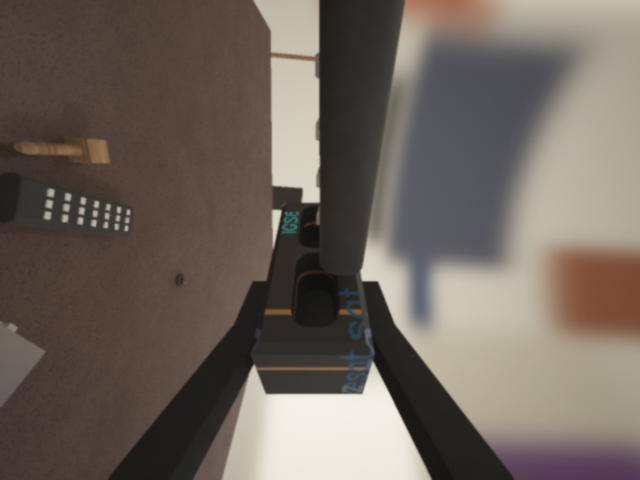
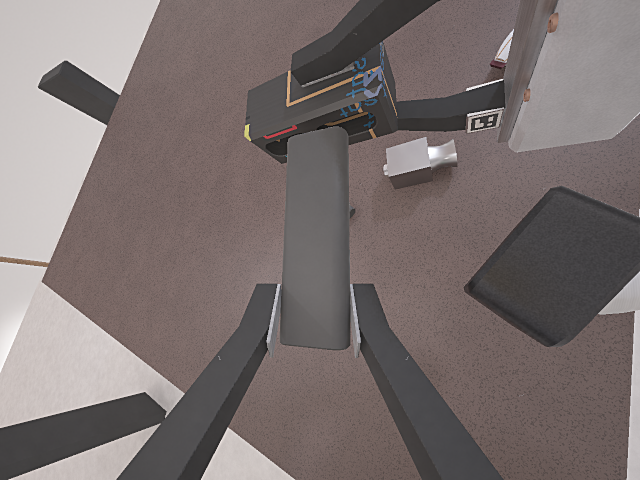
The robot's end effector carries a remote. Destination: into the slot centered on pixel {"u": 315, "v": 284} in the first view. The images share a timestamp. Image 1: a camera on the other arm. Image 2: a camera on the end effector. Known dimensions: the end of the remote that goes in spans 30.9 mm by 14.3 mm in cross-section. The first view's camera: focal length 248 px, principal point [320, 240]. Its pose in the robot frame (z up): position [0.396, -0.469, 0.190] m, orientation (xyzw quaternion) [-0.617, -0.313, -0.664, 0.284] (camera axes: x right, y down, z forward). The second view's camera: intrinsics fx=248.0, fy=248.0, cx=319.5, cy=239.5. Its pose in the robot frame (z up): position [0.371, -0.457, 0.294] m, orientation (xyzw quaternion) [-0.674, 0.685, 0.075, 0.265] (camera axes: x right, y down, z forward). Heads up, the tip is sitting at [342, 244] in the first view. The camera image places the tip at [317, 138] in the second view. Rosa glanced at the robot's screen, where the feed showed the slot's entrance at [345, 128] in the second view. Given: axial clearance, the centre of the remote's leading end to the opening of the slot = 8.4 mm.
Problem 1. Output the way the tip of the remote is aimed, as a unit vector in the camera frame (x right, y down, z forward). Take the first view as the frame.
[0.00, 0.77, 0.64]
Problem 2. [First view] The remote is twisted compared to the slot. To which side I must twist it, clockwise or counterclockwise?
Counterclockwise
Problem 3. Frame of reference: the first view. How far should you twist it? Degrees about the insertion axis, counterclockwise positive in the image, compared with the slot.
+7.5
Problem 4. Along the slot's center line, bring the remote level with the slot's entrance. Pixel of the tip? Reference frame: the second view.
[317, 123]
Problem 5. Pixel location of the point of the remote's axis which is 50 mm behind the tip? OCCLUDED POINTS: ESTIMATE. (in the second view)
[316, 235]
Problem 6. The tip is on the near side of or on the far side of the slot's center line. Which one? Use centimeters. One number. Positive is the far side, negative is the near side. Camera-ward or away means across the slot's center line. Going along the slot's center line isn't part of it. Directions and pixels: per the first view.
1.17
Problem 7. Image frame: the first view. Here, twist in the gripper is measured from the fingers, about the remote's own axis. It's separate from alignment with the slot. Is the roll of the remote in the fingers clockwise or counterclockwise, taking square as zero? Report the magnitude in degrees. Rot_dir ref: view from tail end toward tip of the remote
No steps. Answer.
Counterclockwise, 20.9°
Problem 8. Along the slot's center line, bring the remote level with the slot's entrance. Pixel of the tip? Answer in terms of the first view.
[341, 261]
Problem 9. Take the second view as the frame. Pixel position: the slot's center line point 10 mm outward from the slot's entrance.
[345, 145]
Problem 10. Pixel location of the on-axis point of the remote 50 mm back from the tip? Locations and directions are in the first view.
[355, 78]
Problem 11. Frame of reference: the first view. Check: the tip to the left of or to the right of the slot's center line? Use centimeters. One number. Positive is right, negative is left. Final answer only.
0.92
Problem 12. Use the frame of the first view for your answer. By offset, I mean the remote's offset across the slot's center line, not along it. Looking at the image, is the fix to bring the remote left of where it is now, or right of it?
The fix is to bring it left.
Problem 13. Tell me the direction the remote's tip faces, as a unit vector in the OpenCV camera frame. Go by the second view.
[0.01, -0.98, 0.19]
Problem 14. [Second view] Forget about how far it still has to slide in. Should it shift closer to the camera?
No
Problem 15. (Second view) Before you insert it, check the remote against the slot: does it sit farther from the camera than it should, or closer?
Closer
